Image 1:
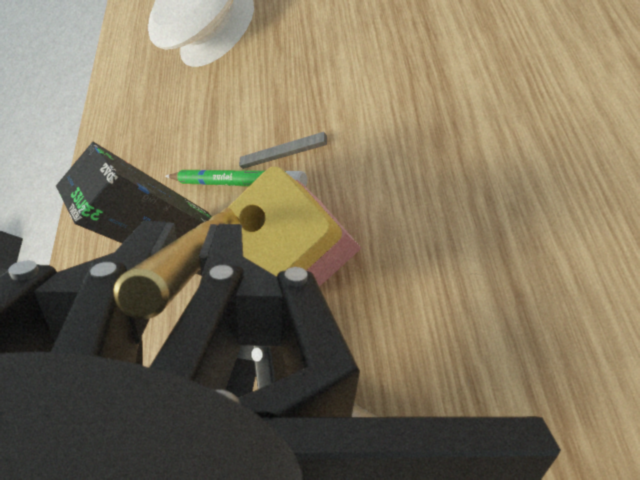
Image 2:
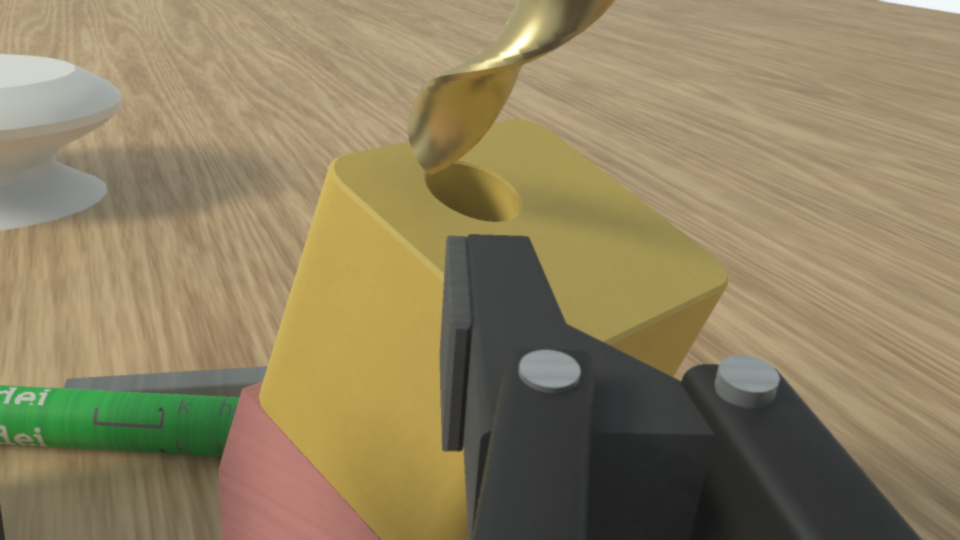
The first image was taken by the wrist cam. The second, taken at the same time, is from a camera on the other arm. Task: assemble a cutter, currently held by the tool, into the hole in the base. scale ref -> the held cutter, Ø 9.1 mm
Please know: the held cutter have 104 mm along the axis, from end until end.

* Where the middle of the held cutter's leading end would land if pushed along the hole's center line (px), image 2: [412, 174]

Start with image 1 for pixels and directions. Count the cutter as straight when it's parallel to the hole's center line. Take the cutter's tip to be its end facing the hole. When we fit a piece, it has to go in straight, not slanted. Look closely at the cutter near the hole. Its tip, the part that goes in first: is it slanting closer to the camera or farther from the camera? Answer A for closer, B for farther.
B

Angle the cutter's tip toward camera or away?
toward
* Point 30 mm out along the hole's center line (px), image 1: [221, 208]
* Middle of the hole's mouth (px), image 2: [473, 190]
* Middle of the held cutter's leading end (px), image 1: [231, 217]
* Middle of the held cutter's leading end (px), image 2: [423, 143]

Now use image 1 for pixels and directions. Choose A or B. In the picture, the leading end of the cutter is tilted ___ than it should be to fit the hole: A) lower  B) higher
B

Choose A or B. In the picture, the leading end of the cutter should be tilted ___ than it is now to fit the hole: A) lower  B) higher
A

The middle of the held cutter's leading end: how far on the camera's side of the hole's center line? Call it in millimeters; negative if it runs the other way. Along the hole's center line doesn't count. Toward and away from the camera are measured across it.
-7.4

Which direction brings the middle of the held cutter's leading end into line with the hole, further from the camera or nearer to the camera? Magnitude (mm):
7.4 mm nearer
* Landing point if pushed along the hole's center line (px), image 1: [235, 218]
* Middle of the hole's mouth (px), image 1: [252, 218]
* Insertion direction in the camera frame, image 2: [-0.33, 0.77, 0.55]
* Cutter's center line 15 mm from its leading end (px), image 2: [497, 63]
